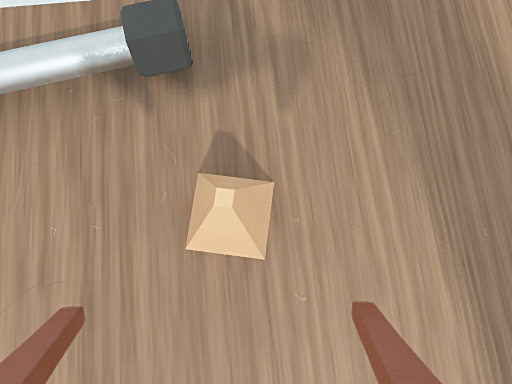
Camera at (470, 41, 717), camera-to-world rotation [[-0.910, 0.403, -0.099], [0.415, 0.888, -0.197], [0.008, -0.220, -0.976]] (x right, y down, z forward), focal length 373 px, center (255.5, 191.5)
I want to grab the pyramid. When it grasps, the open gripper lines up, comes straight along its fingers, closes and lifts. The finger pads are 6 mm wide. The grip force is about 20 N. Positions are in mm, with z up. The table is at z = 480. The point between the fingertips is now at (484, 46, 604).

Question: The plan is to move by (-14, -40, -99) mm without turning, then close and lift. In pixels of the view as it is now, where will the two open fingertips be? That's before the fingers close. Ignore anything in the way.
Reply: (161, 220) and (296, 218)

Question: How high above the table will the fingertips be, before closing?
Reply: 26 mm

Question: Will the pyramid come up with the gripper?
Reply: Yes

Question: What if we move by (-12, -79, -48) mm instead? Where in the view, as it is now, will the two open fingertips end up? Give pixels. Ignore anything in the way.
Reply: (100, 127) and (268, 125)
